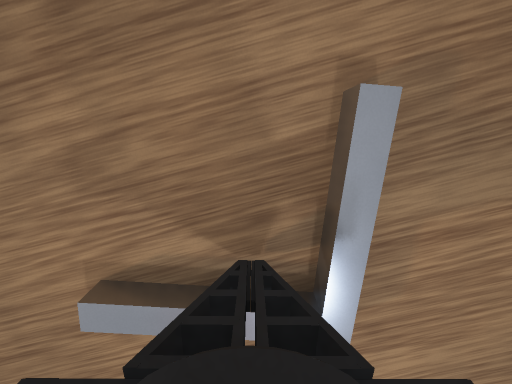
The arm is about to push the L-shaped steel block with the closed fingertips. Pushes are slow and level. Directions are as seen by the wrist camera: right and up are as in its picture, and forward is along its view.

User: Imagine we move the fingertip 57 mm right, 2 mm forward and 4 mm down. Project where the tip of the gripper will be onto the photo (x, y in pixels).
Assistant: [366, 271]

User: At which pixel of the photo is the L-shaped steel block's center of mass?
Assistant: [274, 268]

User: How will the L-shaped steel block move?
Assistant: It slides along with almost no turn.
